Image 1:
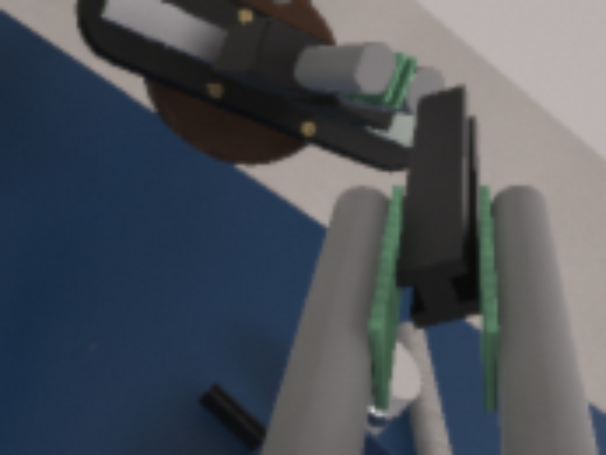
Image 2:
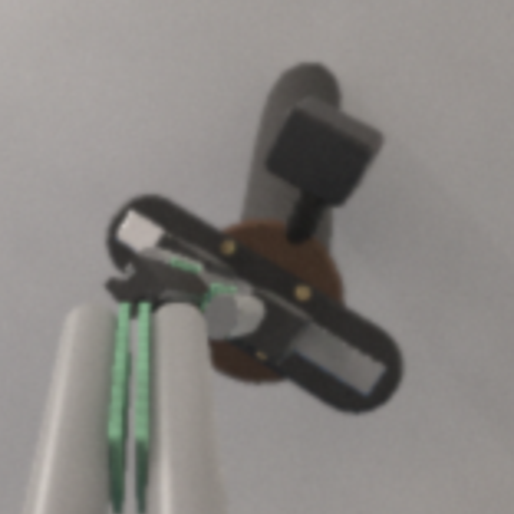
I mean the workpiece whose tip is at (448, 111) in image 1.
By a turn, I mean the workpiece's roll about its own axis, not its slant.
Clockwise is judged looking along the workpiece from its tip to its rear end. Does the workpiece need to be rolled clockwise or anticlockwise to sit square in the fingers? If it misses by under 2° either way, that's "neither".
anticlockwise
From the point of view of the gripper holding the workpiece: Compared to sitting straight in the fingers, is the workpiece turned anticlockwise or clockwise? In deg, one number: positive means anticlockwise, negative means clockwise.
17
